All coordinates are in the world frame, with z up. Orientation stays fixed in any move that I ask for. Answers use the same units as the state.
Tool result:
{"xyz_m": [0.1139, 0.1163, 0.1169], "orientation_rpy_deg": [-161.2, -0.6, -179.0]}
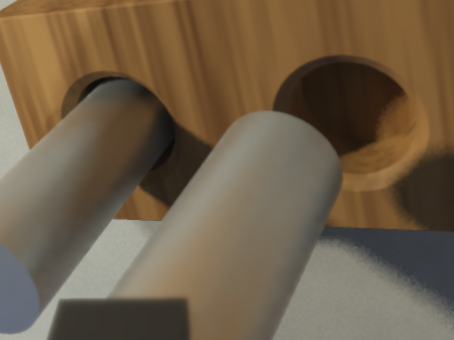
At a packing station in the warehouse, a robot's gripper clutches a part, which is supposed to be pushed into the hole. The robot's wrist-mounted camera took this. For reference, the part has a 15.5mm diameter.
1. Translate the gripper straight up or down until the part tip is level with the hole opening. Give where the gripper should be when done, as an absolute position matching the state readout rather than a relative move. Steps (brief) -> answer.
Now at [0.1139, 0.1163, 0.1169]
Move by [0.0000, 0.0000, -0.0162]
x: 0.1139 + 0.0000 = 0.1139
y: 0.1163 + 0.0000 = 0.1163
z: 0.1169 - 0.0162 = 0.1007
So: [0.1139, 0.1163, 0.1007]
